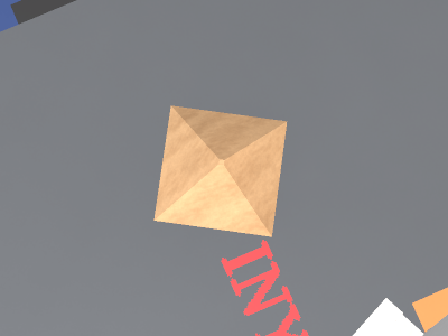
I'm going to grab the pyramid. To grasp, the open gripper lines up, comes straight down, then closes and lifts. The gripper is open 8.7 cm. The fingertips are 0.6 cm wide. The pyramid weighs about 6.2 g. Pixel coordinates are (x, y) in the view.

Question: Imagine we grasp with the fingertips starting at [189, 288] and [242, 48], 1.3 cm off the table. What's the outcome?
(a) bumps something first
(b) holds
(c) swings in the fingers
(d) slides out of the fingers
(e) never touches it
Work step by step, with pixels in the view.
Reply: Way in: clear.
The fingers overlap it by 0.4 cm from their tips.
They meet a corner or a slope.
That's too steep for friction to hold.
Answer: d
